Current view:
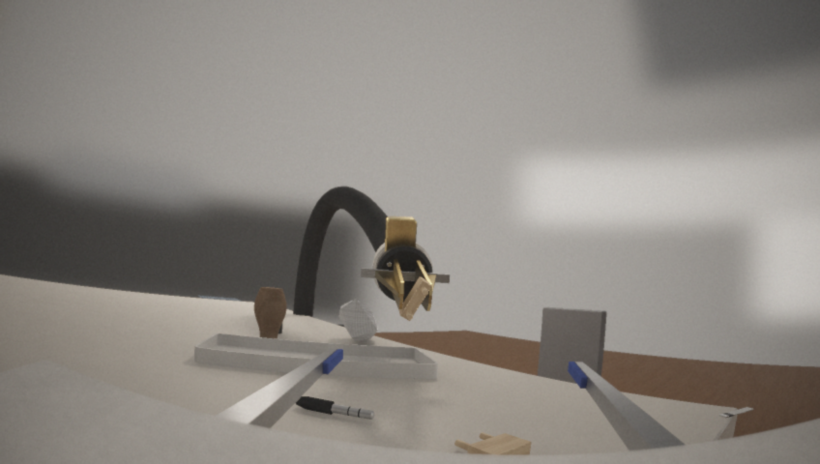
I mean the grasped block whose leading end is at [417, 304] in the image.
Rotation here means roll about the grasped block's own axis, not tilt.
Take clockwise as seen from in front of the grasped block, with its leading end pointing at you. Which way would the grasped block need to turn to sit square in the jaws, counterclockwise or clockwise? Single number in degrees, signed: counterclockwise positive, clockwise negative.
+27
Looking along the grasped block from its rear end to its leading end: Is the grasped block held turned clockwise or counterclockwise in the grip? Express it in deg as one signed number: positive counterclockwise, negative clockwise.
+27
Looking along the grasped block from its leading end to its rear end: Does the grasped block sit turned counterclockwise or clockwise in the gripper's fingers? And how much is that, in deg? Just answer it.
27° clockwise
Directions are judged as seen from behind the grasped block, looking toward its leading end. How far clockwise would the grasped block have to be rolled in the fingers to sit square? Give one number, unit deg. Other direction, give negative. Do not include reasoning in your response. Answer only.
+27
